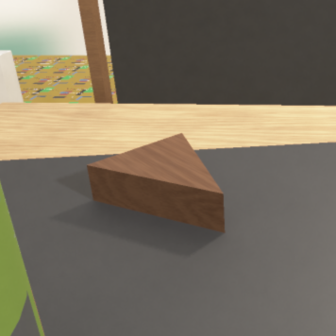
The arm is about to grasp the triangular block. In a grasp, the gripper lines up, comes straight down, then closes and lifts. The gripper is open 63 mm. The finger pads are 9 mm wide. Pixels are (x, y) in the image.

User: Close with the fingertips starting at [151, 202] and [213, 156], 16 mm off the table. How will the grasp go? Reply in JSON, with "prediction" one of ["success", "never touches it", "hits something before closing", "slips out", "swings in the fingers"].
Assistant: {"prediction": "success"}
